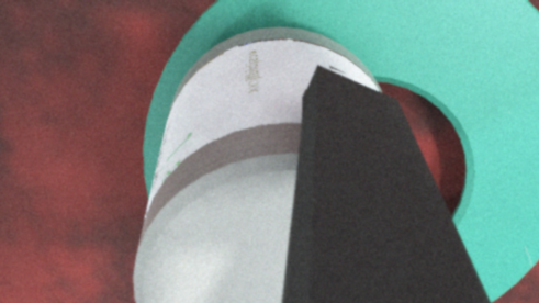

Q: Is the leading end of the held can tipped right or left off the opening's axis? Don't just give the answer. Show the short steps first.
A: Leading end at x=279, y=138
30 mm back along its center line: x=284, y=195
If it were straight, that would be at x=276, y=195
The difference has a component of 7.8 px right
At about 4.28 px/mm, that's 7.8 / 4.28 = 1.8 mm
Its back end leans asin(1.8 / 30) = 3° that way, so its leading end points left
Answer: left

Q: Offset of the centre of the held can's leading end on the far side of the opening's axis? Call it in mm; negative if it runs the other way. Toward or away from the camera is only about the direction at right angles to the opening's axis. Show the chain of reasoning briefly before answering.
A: Leading end at x=279, y=138, opening at x=359, y=188
Gap along the axis ≈ 4.1 mm
Pushed straight in, it lands at x=280, y=131
Its miss has a component of 60.2 px toward the camera
Scale that way ≈ 3.24 px/mm
Offset = 60.2 / 3.24 = 18.6 mm
Answer: -18.6
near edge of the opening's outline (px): x=359, y=83
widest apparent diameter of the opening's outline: 215 px
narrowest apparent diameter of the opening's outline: 189 px
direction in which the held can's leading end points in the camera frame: [-0.07, -0.64, 0.77]
